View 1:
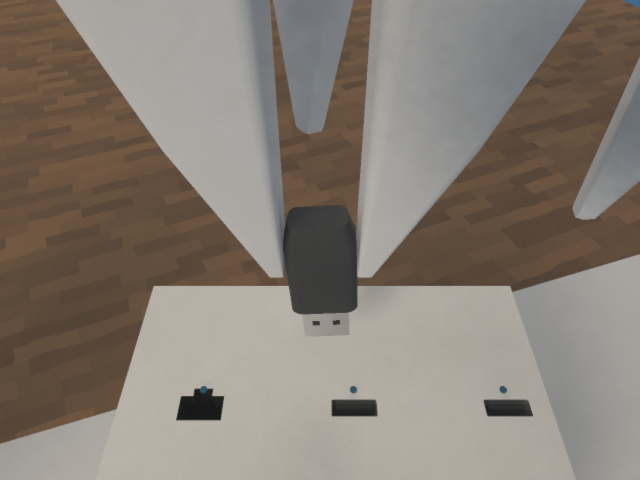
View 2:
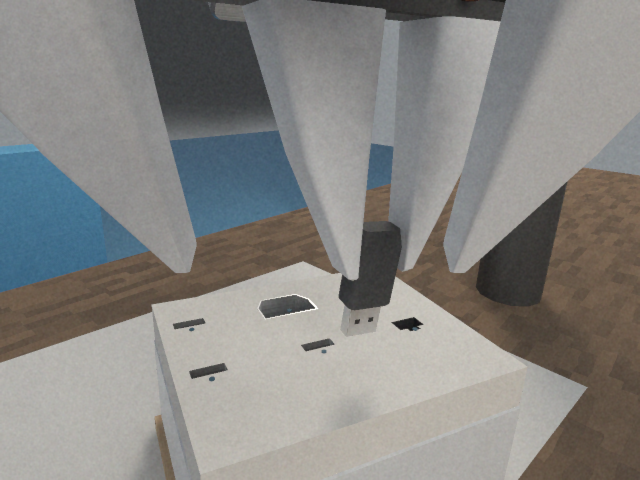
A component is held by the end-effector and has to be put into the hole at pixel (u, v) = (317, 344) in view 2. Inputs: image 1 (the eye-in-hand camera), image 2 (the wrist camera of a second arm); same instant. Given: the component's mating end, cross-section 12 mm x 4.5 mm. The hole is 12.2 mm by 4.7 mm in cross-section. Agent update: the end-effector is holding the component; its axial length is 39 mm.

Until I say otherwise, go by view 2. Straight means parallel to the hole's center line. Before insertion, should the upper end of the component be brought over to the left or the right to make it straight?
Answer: left

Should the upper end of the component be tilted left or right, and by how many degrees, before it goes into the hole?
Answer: Left, 6 degrees

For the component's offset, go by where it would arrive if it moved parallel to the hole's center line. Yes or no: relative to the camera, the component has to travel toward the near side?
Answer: No

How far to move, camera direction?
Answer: 10.3 mm away from the camera.

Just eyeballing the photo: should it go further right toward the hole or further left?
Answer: It should go further left.

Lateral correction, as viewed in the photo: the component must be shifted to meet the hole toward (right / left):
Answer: Left

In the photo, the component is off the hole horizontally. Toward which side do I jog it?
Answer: The left side

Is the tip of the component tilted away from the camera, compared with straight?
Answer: Yes

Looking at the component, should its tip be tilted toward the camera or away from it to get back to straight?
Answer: toward

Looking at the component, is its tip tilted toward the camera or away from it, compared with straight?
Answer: away
